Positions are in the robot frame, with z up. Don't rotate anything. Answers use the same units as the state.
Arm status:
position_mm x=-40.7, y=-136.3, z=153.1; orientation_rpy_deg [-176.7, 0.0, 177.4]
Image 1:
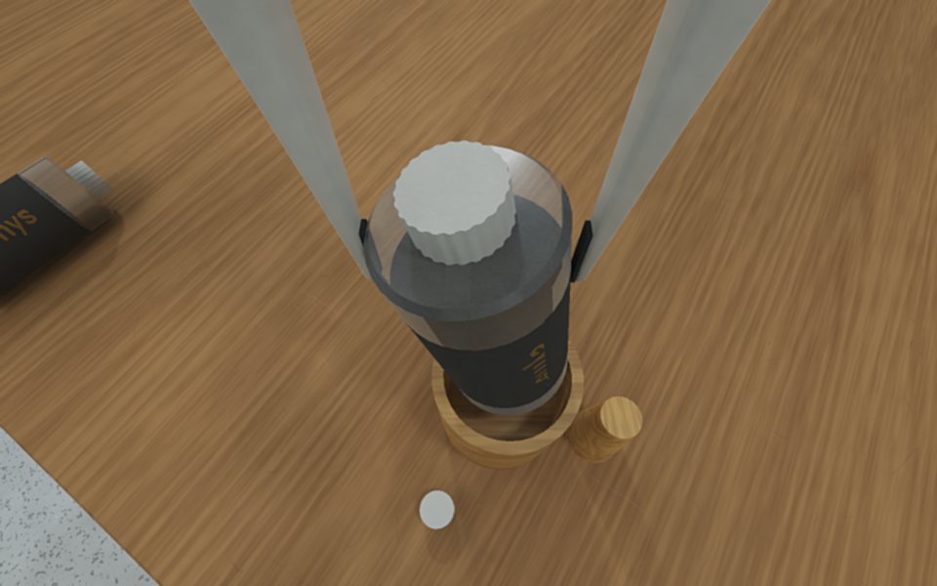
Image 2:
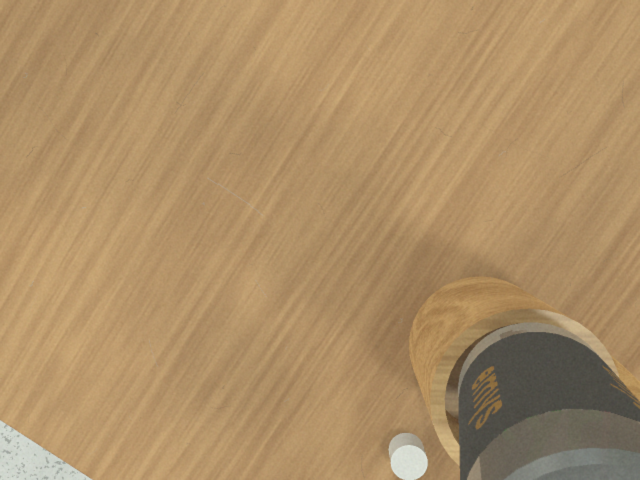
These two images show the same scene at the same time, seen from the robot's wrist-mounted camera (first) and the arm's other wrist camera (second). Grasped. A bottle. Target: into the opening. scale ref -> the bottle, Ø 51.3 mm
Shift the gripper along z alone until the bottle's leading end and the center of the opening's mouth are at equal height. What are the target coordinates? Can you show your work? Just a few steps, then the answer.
Now at x=-40.7, y=-136.3, z=153.1
Move by x=0.0, y=0.0, z=-6.0
x: -40.7 + 0.0 = -40.7
y: -136.3 + 0.0 = -136.3
z: 153.1 - 6.0 = 147.1
=> x=-40.7, y=-136.3, z=147.1

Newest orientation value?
[-176.7, 0.0, 177.4]
